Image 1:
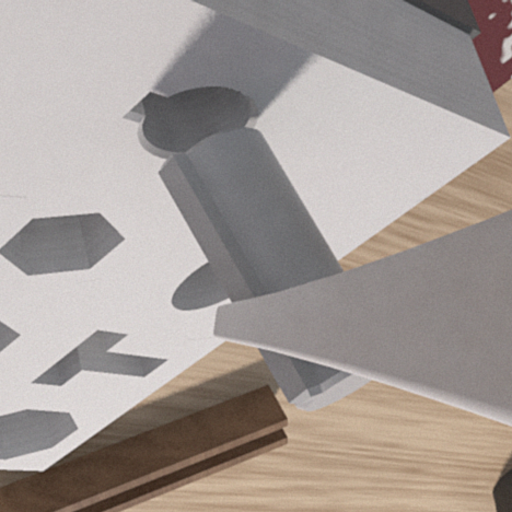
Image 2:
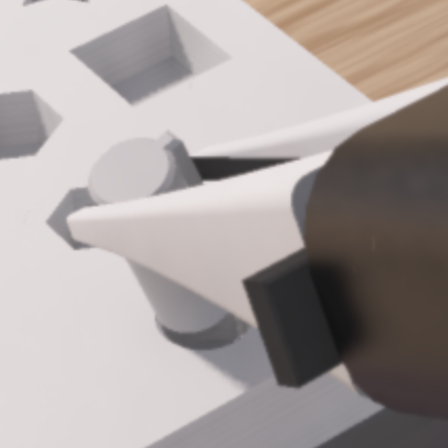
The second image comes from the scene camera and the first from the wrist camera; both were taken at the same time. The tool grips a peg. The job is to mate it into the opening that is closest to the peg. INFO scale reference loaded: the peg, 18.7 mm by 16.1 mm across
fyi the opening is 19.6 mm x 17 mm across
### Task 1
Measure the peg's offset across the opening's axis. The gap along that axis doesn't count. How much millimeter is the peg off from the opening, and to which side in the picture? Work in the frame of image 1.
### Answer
1 mm to the right
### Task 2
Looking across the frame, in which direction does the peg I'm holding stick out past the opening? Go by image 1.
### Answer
To the right.
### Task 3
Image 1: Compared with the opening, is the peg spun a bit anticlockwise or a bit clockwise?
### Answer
anticlockwise
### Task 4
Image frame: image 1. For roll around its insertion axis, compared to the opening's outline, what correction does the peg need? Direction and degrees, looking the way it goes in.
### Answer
Clockwise 5°
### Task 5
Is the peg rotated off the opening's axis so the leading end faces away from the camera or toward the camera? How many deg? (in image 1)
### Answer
Toward, 10°
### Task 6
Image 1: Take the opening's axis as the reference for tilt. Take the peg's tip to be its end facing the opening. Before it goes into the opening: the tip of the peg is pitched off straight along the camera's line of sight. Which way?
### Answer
Toward the lens
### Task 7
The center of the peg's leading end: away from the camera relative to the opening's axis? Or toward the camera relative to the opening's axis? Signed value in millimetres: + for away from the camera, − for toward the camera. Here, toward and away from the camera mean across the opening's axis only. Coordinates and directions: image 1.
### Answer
1
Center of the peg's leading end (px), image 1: (213, 154)
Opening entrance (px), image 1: (198, 125)
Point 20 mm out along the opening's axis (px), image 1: (228, 235)
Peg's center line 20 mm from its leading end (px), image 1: (277, 264)
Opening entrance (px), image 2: (205, 315)
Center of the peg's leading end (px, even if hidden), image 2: (195, 298)
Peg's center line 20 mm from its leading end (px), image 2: (164, 239)
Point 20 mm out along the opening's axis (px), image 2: (195, 235)
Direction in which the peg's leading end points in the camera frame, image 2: [0.30, 0.63, 0.72]
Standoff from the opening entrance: 5 mm
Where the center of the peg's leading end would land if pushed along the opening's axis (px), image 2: (198, 318)
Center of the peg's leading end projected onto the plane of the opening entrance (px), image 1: (205, 127)
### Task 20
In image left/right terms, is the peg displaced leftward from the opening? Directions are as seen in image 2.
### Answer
Yes
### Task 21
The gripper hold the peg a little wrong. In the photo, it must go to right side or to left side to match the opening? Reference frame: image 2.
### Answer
Right side
